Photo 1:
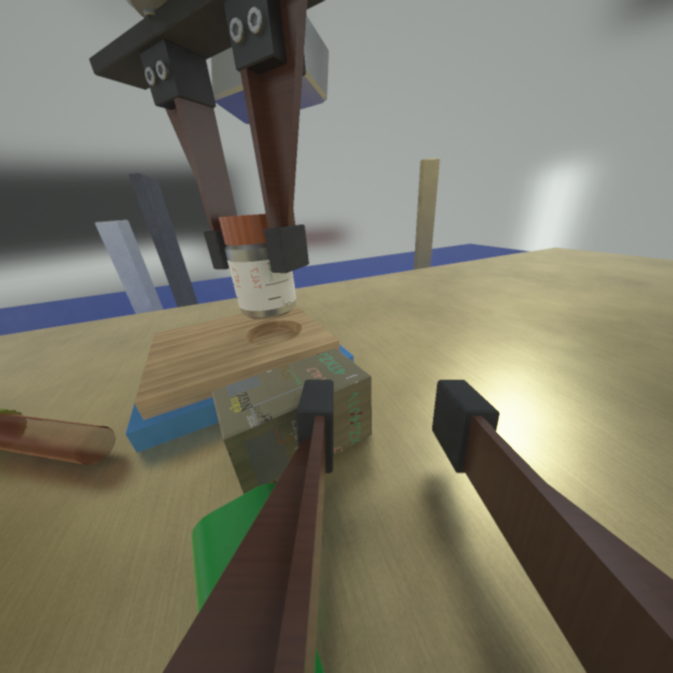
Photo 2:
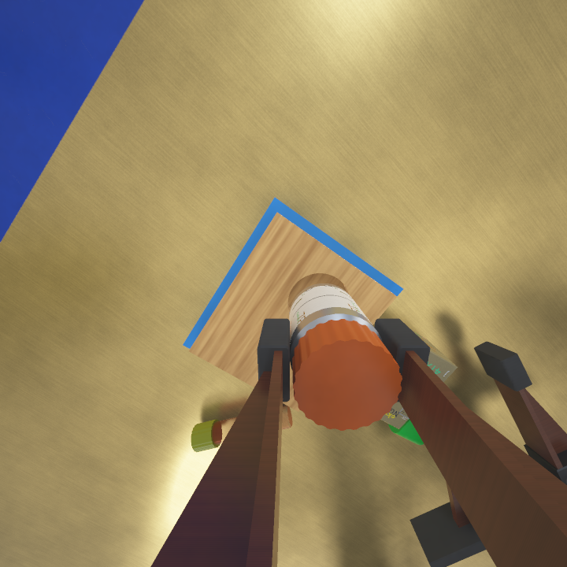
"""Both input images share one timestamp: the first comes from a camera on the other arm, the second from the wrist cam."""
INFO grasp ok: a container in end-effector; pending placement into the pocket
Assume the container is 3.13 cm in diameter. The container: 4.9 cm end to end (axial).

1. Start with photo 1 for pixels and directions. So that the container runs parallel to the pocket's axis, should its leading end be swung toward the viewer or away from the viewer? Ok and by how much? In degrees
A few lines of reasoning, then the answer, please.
If it were straight, the container would be seen about 71° from end-on
It's seen about 71° from end-on
Its tail end leans 71 - 71 = 0°
Answer: 0 degrees
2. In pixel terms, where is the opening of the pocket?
(274, 331)
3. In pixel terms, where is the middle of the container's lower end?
(269, 309)
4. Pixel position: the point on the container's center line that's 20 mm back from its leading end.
(263, 274)
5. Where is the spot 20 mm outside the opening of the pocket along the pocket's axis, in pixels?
(267, 299)
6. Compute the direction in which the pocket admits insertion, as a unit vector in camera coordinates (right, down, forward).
[0.07, 0.89, 0.45]
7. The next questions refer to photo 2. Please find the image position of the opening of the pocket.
(318, 303)
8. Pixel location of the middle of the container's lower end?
(321, 313)
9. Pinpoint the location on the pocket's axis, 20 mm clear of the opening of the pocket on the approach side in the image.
(324, 319)
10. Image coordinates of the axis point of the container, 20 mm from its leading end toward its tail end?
(329, 334)
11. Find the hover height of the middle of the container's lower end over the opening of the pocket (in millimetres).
13.5
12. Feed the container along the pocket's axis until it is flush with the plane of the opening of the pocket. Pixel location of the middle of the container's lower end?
(318, 302)
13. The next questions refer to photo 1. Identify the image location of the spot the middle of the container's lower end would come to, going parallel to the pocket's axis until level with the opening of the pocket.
(274, 331)
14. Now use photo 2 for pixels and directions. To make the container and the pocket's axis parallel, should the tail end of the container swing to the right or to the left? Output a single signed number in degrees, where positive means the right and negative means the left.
0
